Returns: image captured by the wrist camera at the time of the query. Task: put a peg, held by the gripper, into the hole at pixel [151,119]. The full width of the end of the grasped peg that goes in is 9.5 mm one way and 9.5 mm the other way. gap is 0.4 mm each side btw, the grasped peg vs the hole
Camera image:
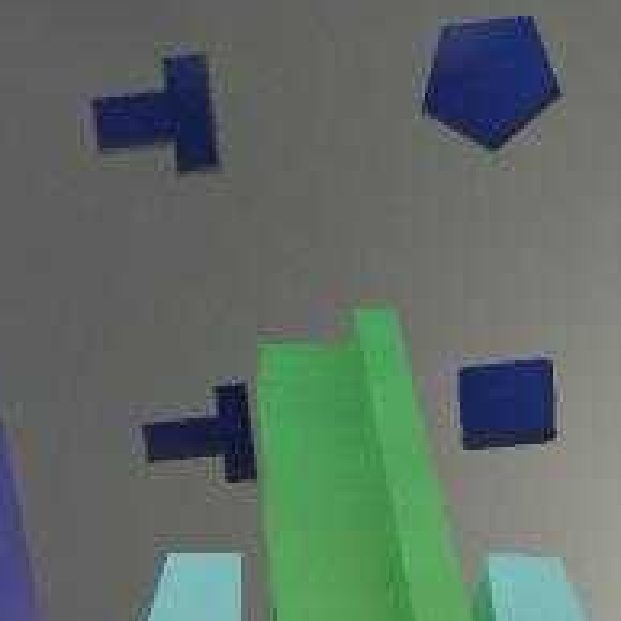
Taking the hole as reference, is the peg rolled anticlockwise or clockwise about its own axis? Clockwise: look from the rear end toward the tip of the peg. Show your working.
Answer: Across its tip, its midline runs from [258, 367] to [389, 368]
Matched to the hole, that would run from [259, 375] to [389, 360]
So it's rolled about 8° clockwise
So: Clockwise
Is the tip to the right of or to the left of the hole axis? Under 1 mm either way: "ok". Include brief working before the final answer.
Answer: Tip at [324, 368], hole at [151, 119]
Gap along the axis ≈ 31.0 mm
Pushed straight in, it lands at [307, 225]
Its miss has a component of 157.4 px to the right
Scale that way ≈ 11.25 px/mm
Offset = 157.4 / 11.25 = 14.0 mm
So: Right
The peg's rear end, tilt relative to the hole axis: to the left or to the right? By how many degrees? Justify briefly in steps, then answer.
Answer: Tip at [324, 368]
20 mm back along its center line: [345, 517]
If it were straight, that would be at [340, 504]
The difference has a component of 5.4 px to the right
At about 16.44 px/mm, that's 5.4 / 16.44 = 0.3 mm
Its rear end leans asin(0.3 / 20) = 1° that way, so its tip points to the left
So: Right, 1 degree
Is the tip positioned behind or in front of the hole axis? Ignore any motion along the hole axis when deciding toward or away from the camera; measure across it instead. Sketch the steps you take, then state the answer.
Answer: Tip at [324, 368], hole at [151, 119]
Gap along the axis ≈ 31.0 mm
Pushed straight in, it lands at [307, 225]
Its miss has a component of 103.1 px away from the viewer
Scale that way ≈ 10.81 px/mm
Offset = 103.1 / 10.81 = 9.5 mm
So: Behind
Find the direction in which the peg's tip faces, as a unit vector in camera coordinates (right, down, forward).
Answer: [-0.02, -0.45, 0.89]
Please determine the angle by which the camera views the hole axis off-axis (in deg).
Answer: 16 degrees
